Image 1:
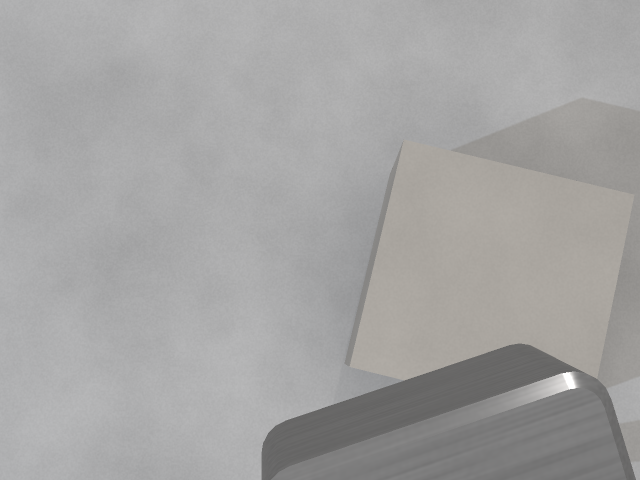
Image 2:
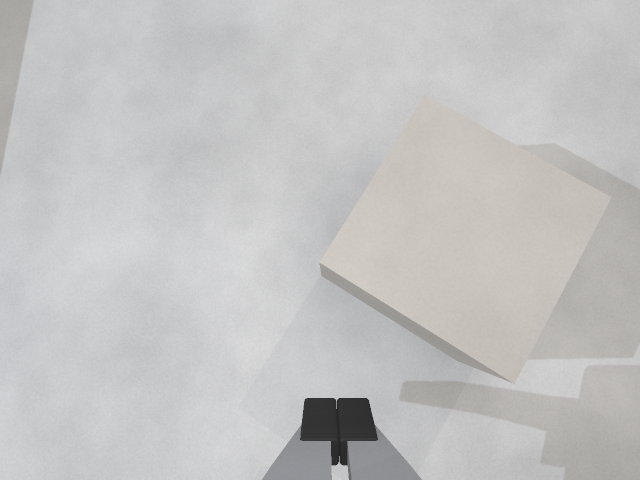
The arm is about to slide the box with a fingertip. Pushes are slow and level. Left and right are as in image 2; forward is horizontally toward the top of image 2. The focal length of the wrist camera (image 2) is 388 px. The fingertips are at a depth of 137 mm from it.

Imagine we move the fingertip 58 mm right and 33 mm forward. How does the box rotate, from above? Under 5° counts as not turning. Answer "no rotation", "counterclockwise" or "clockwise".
counterclockwise
